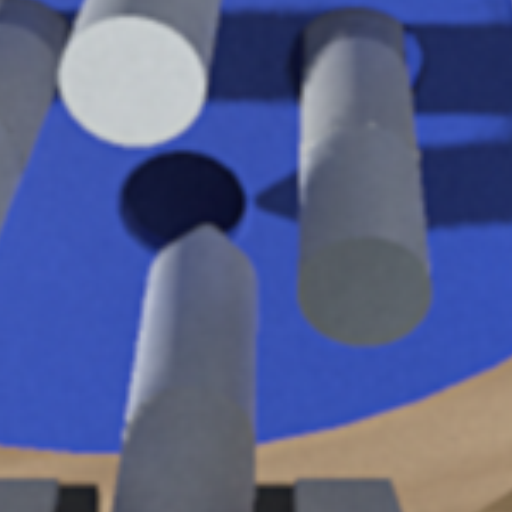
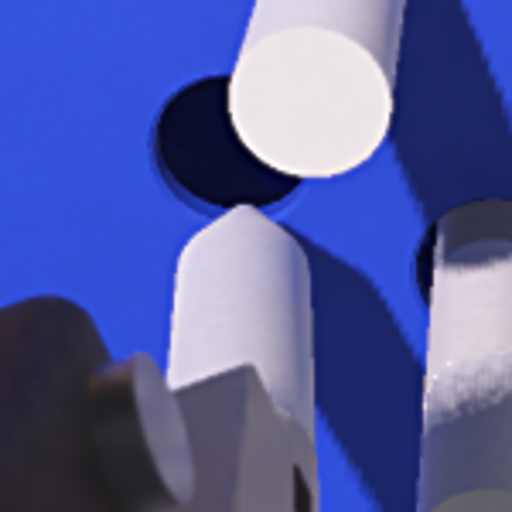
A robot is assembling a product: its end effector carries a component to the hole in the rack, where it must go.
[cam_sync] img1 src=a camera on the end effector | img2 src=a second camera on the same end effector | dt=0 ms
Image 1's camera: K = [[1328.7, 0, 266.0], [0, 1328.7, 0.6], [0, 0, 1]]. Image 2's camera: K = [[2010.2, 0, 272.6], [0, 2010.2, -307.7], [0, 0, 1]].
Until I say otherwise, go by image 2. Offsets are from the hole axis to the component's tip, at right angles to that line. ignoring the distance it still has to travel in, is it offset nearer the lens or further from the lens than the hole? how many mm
further from the lens, 1.5 mm
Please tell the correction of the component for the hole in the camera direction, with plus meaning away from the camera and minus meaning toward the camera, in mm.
-1.5 mm
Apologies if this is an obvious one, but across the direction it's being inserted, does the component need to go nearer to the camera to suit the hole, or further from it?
nearer
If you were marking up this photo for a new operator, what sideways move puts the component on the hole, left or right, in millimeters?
Left, 1.9 mm
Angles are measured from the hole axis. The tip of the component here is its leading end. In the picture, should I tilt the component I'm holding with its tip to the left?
No
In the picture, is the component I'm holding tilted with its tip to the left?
Yes
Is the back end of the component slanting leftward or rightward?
It slants rightward.
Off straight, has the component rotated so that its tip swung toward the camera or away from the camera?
Away from the camera
